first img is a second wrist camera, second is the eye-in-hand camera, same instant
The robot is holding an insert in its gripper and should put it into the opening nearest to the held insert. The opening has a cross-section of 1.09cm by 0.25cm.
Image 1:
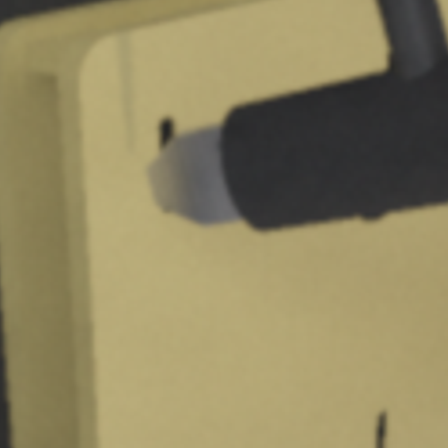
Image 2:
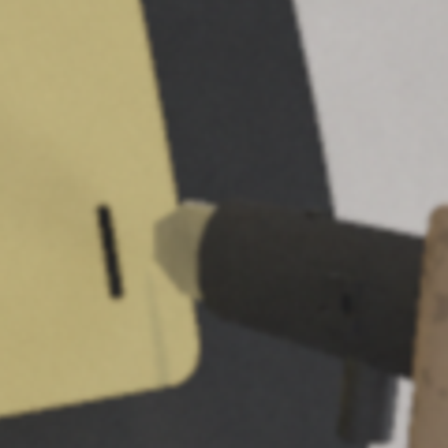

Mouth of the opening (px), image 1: [168, 165]
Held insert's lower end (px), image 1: [152, 186]
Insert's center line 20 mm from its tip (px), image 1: [308, 157]
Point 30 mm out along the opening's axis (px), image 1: [393, 222]
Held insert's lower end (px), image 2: [155, 240]
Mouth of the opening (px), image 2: [110, 251]
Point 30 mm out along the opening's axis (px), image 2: [319, 203]
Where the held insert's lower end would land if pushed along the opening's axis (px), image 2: [140, 244]
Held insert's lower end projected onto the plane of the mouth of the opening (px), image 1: [136, 181]

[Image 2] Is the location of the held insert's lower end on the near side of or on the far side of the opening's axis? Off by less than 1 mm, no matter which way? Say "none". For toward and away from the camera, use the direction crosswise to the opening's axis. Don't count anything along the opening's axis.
Far side

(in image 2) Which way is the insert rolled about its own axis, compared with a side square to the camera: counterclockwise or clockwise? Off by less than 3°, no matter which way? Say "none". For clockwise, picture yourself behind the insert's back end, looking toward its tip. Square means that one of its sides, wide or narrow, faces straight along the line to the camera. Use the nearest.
Counterclockwise

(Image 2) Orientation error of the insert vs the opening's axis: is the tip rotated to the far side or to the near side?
Far side

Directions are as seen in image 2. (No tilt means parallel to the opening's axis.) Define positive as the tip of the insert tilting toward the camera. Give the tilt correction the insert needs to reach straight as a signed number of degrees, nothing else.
10

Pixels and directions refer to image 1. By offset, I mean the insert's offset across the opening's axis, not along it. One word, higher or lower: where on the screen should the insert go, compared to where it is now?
higher

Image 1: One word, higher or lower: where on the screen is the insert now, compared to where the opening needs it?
lower
